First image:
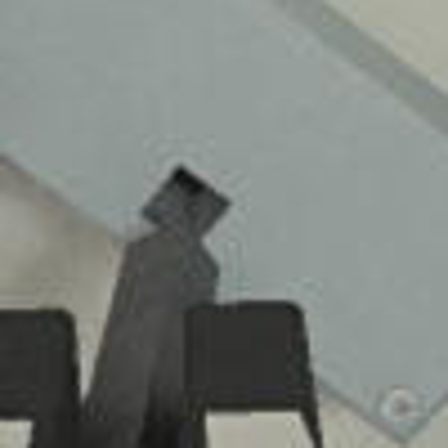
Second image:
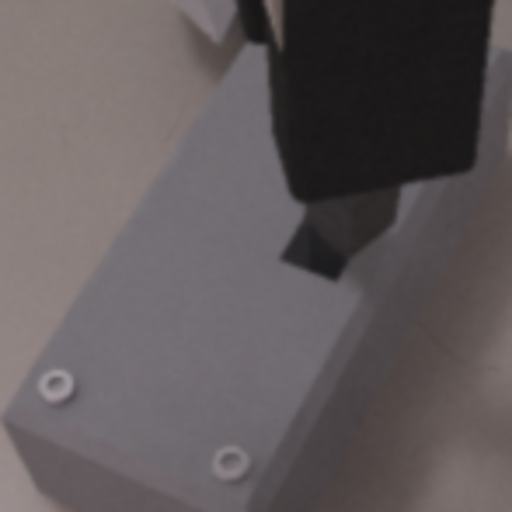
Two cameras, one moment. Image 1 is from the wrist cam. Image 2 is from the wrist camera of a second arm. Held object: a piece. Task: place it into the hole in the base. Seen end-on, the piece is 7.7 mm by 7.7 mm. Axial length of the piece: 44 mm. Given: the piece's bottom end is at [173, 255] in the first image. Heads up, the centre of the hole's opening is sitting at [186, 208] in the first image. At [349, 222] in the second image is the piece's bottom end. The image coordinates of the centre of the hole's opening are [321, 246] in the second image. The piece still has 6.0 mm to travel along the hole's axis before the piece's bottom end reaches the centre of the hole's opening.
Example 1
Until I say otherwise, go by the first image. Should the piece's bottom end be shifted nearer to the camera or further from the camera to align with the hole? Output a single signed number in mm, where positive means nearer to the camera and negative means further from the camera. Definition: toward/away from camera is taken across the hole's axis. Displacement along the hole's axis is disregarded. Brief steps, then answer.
The first image: tip at [173, 255], hole at [186, 208]
The second image: tip at [349, 222], hole at [321, 246]
Let g be the gap along the axis, d the offset away from the first image's camera, and s the offset to the right in the first image
s ≈ -0.9 mm
In the first image it looks 5.3 mm out along the axis: 0.38 g + 0.93 d + 0.01 s = 5.3
In the second image it looks 2.6 mm out along the axis: 0.54 g + 0.05 d + 0.84 s = 2.6
Solving: g = 5.9 mm, d = 3.3 mm
Answer: 3.3

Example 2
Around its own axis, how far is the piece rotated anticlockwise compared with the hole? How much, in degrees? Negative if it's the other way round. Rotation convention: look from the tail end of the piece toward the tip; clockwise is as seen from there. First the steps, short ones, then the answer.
Across its tip, its midline runs from [145, 270] to [202, 240]
Matched to the hole, that would run from [153, 278] to [194, 232]
So it's rolled about 21° clockwise
Answer: -21

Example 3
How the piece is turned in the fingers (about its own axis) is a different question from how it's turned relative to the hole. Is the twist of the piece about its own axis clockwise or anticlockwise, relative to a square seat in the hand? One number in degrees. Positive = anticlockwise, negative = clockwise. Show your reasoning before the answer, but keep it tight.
Across its tip, its midline runs from [145, 270] to [202, 240]
Square in the fingers, that would run from [139, 255] to [207, 255]
So it's rolled about 30° anticlockwise
Answer: 30

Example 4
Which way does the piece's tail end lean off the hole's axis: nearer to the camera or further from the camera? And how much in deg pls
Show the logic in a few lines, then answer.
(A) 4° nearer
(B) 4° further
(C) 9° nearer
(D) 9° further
Tip at [173, 255]
30 mm back along its center line: [143, 404]
If it were straight, that would be at [160, 385]
The difference has a component of 20.8 px further from the camera
At about 9.44 px/mm, that's 20.8 / 9.44 = 2.2 mm
Its tail end leans asin(2.2 / 30) = 4° that way, so its tip points nearer to the camera
Answer: B
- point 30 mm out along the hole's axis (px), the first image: [176, 326]
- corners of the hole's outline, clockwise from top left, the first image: [179, 163], [234, 203], [192, 252], [137, 213]
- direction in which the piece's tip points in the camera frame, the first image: [0.09, -0.40, 0.91]
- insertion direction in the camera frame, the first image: [0.04, -0.33, 0.94]
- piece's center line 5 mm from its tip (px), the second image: [352, 200]
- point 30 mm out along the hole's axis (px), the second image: [313, 92]
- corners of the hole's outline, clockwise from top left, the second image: [307, 211], [365, 233], [336, 282], [278, 259]
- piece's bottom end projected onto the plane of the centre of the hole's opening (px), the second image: [350, 249]
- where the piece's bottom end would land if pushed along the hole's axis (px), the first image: [175, 234]
